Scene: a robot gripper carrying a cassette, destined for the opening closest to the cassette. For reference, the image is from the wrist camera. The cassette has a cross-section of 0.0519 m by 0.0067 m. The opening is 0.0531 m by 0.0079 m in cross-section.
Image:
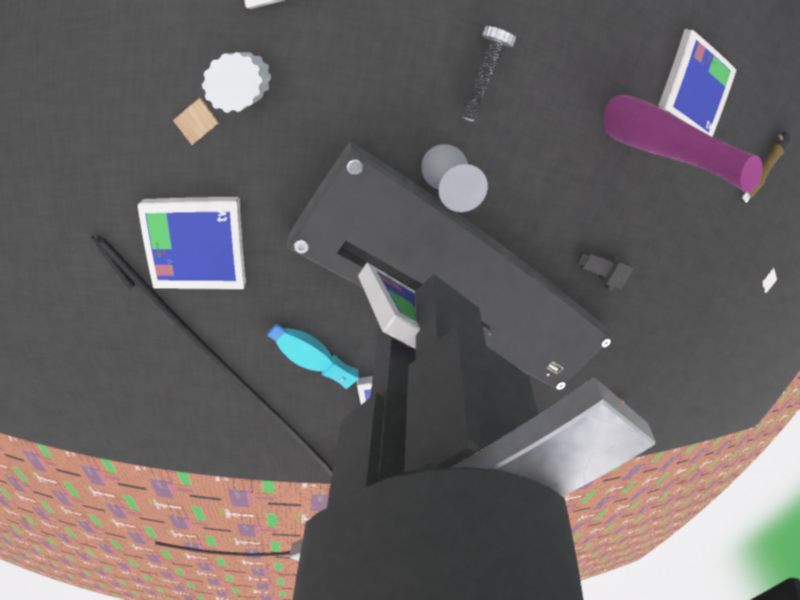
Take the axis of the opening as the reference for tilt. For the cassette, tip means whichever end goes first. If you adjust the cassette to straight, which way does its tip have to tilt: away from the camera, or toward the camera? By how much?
Toward the camera, 7 degrees

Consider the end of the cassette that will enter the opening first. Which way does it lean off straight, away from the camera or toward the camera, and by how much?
Away from the camera, 7°

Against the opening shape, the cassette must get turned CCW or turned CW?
CCW

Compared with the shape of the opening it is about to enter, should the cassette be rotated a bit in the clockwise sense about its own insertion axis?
No

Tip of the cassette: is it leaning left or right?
Left.

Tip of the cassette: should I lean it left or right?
Right.

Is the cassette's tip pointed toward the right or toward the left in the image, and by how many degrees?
Toward the left, 8°

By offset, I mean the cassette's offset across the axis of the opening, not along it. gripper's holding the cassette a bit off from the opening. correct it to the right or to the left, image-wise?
to the left
